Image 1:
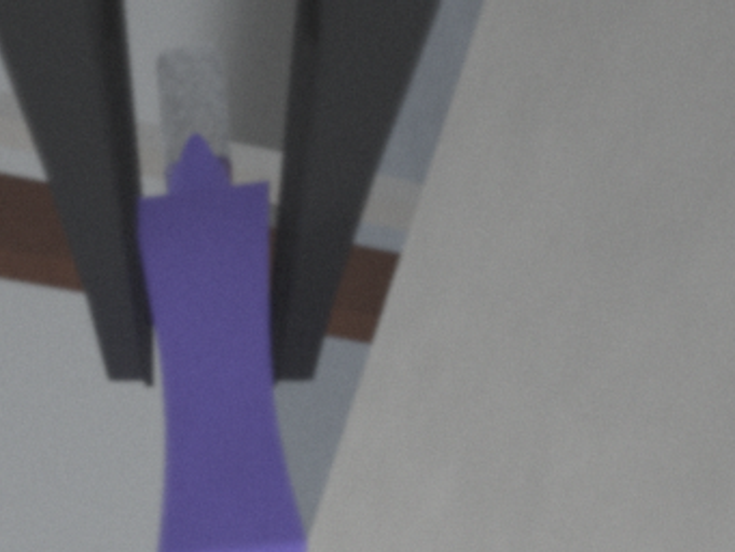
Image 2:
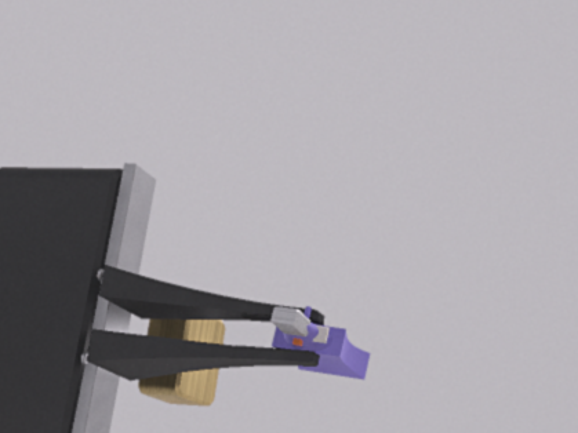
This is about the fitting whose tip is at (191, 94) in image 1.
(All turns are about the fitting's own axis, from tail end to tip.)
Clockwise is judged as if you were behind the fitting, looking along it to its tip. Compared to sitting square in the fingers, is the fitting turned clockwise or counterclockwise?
counterclockwise

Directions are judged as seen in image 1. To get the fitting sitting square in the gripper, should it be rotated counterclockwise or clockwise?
clockwise

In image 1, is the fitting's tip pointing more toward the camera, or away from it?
away
